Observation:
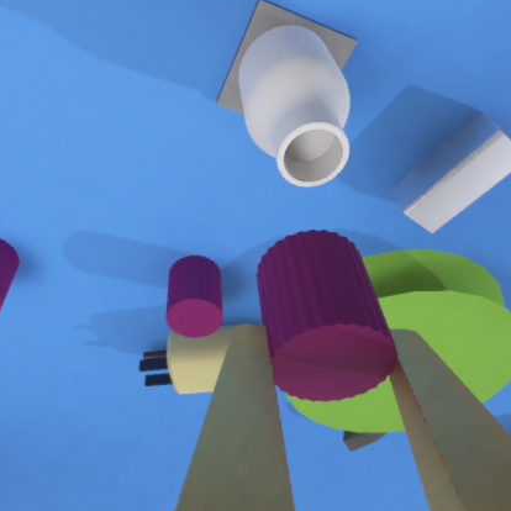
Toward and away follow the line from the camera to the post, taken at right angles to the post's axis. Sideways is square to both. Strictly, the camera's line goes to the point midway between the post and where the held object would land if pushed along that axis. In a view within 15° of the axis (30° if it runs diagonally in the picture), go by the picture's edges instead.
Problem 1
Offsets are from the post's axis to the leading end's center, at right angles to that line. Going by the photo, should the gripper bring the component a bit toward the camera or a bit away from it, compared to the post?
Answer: A bit toward the camera, 15 mm.

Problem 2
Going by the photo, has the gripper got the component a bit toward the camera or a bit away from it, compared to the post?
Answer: A bit away from the camera, 15 mm.

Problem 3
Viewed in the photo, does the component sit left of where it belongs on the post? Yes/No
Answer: Yes
